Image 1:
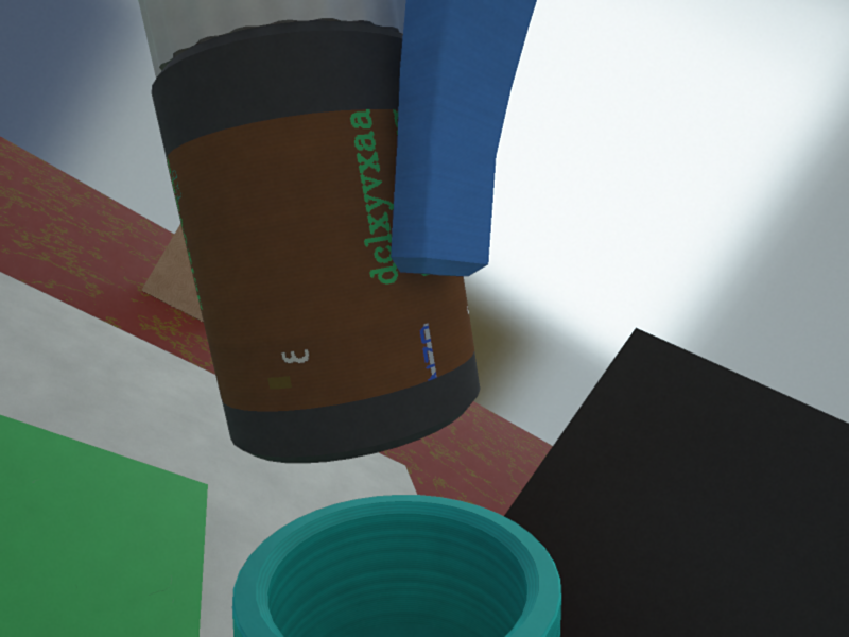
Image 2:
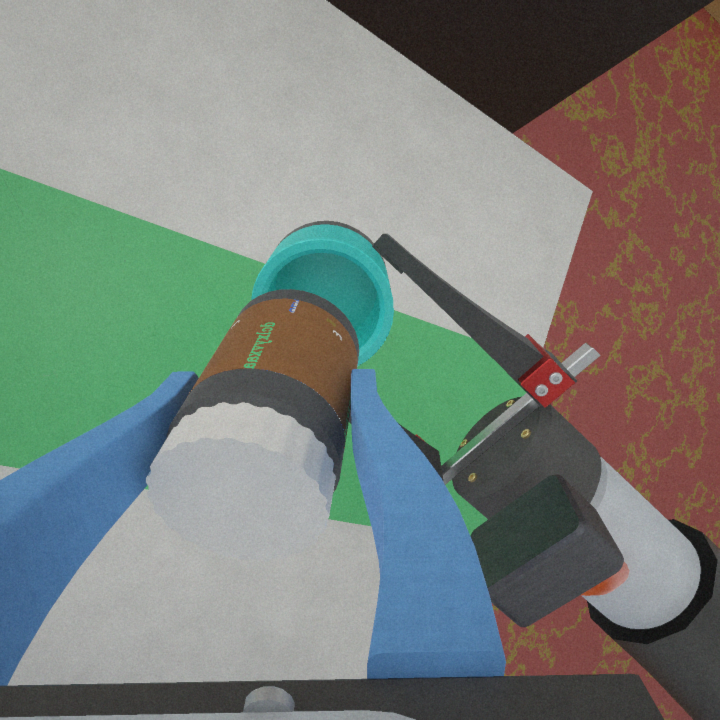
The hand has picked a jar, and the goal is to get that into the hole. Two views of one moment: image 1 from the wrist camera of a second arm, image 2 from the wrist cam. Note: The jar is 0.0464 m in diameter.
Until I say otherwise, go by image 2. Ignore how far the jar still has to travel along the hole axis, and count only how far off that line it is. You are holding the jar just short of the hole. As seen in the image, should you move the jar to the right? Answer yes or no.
Yes
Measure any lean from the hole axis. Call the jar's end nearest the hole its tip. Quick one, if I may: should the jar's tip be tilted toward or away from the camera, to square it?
Away
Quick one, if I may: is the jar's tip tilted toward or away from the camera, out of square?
Toward
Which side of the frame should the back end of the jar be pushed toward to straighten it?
Right
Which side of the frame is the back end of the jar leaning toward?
Left
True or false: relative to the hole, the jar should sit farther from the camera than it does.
False
